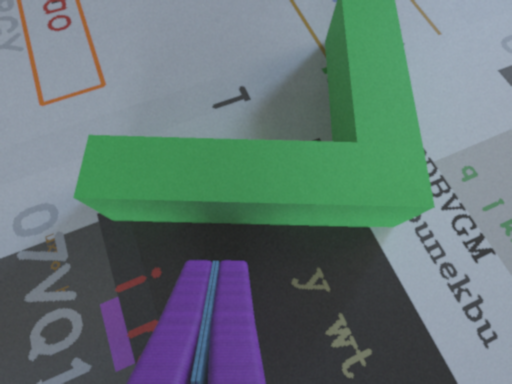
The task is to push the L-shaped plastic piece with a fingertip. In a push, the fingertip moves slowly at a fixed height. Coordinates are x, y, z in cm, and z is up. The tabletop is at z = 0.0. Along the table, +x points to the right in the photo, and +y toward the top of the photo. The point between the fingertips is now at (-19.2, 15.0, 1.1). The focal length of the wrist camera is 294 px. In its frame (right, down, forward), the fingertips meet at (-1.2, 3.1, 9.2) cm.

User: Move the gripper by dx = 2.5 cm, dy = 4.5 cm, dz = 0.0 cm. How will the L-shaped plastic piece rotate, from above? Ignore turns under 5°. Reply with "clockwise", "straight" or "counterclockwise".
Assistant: straight
